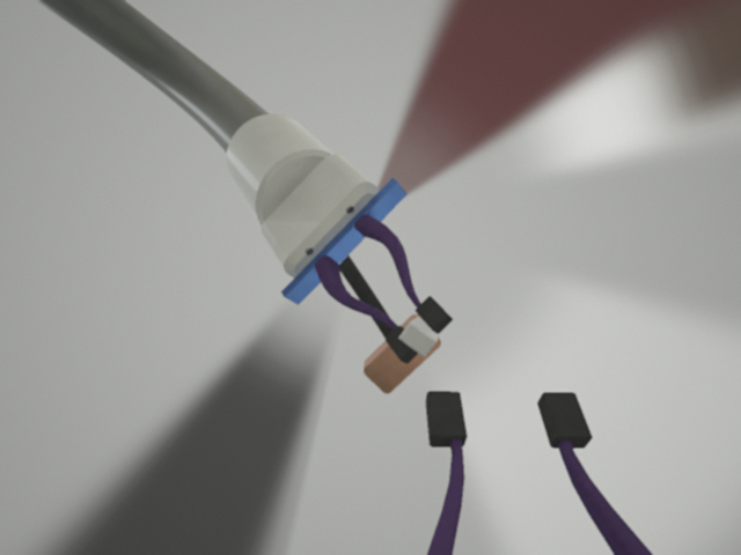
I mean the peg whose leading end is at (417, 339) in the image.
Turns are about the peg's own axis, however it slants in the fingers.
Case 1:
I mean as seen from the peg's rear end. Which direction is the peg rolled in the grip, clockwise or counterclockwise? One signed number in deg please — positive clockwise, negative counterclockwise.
9.6

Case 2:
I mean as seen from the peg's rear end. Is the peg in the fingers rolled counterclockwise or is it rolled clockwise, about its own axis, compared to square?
Clockwise

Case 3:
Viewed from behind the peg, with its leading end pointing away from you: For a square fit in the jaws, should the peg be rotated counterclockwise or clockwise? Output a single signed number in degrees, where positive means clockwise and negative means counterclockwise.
-9.6
